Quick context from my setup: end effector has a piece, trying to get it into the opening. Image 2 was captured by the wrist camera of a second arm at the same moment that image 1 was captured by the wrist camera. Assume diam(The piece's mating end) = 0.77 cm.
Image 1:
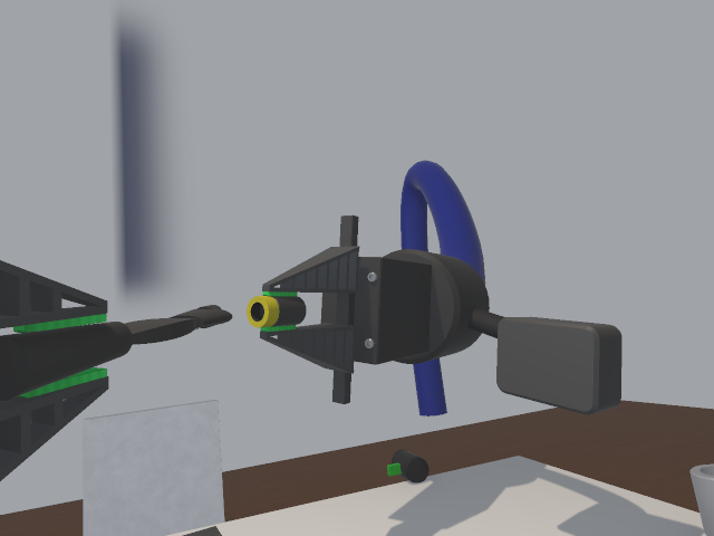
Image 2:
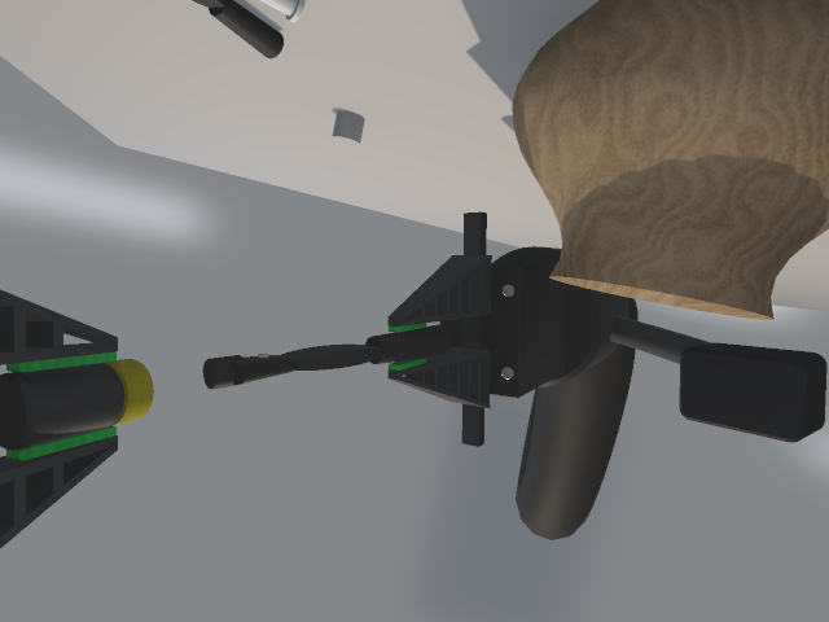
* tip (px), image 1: [214, 314]
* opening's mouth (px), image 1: [257, 311]
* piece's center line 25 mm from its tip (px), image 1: [176, 324]
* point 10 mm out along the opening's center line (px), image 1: [238, 312]
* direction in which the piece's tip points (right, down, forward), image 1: [0.14, 0.00, 0.99]
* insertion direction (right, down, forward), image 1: [0.56, 0.06, 0.83]
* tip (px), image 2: [208, 374]
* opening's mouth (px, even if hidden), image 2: [130, 389]
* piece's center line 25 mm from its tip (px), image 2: [297, 361]
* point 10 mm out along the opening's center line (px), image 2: [168, 382]
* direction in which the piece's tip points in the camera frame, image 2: [-0.72, 0.05, -0.70]
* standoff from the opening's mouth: 22 mm
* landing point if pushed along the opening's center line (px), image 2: [132, 387]
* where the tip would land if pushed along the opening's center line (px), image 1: [258, 313]
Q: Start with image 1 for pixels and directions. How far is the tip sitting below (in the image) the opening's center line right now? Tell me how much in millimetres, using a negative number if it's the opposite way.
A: 0
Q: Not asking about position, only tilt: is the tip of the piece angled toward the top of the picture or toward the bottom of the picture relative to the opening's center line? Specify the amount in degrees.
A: 5° up
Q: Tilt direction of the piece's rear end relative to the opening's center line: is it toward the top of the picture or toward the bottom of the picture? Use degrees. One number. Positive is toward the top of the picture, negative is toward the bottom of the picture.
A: -5
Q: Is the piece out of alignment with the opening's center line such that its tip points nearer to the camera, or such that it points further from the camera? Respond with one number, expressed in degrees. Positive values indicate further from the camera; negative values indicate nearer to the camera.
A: 26
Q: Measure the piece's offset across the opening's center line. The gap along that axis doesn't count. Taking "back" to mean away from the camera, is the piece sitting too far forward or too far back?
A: too far forward
